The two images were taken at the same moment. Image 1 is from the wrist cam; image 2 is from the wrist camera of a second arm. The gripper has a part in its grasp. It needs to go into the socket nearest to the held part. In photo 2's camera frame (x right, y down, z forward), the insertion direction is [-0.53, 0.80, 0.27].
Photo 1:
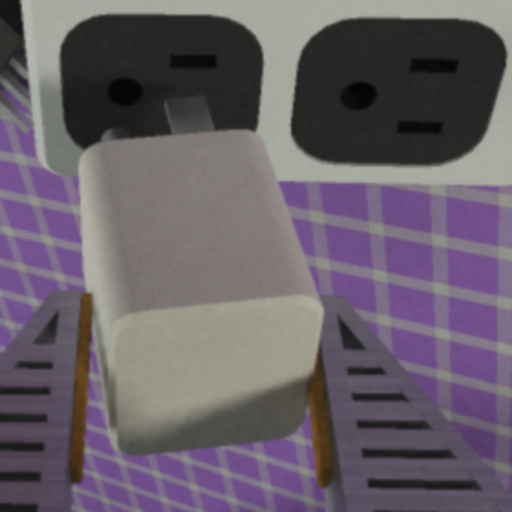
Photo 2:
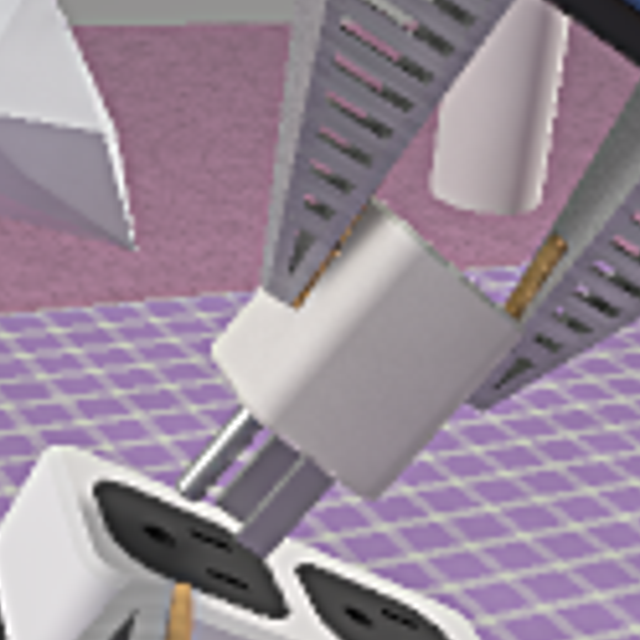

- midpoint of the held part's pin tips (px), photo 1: (151, 134)
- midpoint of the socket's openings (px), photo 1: (160, 92)
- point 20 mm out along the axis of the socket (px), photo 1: (157, 174)
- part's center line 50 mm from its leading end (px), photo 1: (209, 369)
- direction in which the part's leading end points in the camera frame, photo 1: [-0.14, -0.70, 0.70]
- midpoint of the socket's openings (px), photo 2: (192, 548)
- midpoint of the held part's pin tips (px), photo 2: (213, 514)
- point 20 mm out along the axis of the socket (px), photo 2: (257, 444)
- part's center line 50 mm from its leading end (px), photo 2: (428, 267)
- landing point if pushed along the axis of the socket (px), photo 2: (188, 553)
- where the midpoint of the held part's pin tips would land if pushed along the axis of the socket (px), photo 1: (153, 104)
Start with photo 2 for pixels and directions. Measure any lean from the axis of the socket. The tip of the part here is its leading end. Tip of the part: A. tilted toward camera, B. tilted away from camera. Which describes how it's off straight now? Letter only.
A
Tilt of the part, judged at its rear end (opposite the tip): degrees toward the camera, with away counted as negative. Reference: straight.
-7°
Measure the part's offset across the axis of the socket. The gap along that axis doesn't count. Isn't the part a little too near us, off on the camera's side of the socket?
Yes
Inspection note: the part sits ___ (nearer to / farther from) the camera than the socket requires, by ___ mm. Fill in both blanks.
Nearer to, 2.9 mm
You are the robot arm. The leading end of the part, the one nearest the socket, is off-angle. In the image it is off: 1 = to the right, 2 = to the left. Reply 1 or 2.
2
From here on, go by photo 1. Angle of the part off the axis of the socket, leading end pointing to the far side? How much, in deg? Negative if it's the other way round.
+3
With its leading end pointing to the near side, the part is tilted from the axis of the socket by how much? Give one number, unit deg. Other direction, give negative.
-3
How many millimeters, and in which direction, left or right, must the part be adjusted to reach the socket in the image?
1.1 mm, right
